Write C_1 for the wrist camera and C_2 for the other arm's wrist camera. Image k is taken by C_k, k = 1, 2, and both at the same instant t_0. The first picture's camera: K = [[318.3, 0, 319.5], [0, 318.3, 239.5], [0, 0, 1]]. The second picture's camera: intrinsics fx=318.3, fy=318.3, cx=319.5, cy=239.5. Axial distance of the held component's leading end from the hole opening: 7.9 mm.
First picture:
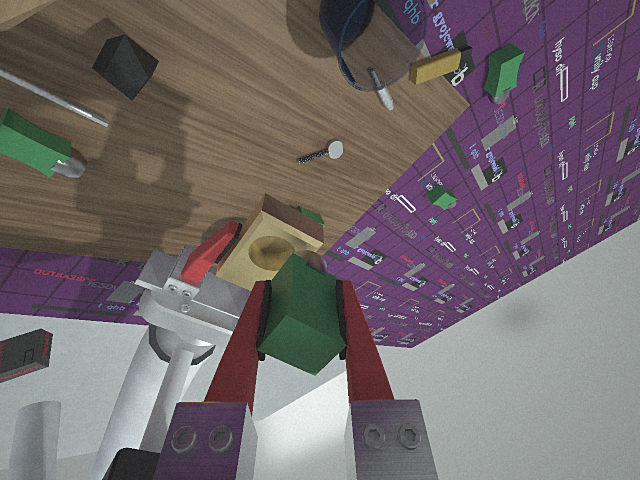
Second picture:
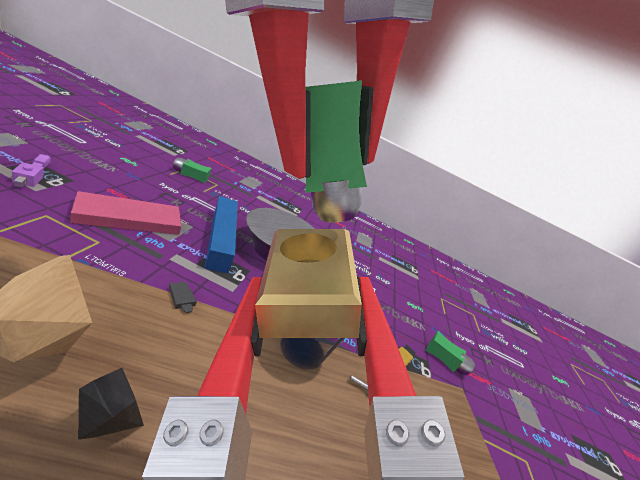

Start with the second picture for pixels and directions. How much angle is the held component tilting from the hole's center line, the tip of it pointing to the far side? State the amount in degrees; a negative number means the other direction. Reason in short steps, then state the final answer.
If it were straight, the held component would be seen about 65° from end-on
It's seen about 73° from end-on
Its tail end leans 73 - 65 = 8° to the far side, so its tip points to the near side
Answer: -8
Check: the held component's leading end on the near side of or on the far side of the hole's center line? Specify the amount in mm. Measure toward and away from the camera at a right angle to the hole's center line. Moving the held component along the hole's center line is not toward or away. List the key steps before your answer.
The second picture: tip at [337, 216], hole at [308, 246]
The first picture: tip at [304, 263], hole at [272, 254]
Let g be the gap along the axis, d the offset away from the second picture's camera, and s the offset to the right in the second picture
s ≈ 11.2 mm
In the second picture it looks 11.6 mm out along the axis: 0.86 g + 0.51 d - 0.03 s = 11.6
In the first picture it looks 2.0 mm out along the axis: 0.68 g - 0.67 d + 0.3 s = 2.0
Solving: g = 7.9 mm, d = 10.1 mm
Answer: 10.1 mm to the far side
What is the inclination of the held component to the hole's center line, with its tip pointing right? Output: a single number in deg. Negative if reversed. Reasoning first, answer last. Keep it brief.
Tip at [337, 216]
30 mm back along its center line: [331, 136]
If it were straight, that would be at [340, 138]
The difference has a component of 8.6 px left
At about 2.84 px/mm, that's 8.6 / 2.84 = 3.0 mm
Its tail end leans asin(3.0 / 30) = 6° that way, so its tip points right
Answer: 6
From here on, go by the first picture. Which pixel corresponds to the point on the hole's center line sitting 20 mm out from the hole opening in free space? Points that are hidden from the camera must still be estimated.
[267, 287]
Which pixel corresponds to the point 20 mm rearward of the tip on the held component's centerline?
[303, 292]
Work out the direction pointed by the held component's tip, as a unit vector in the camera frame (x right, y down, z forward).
[-0.02, -0.49, 0.87]
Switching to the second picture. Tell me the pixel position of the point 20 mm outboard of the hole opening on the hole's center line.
[307, 197]
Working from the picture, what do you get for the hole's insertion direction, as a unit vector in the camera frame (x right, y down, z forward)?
[0.00, 0.87, 0.49]
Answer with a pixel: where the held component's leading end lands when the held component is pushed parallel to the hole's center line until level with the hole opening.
[337, 234]
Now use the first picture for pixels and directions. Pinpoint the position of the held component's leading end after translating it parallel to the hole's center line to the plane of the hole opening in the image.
[305, 251]
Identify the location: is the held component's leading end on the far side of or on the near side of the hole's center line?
near side
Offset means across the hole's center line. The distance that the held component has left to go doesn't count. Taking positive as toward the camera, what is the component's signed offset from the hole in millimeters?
+3.5 mm
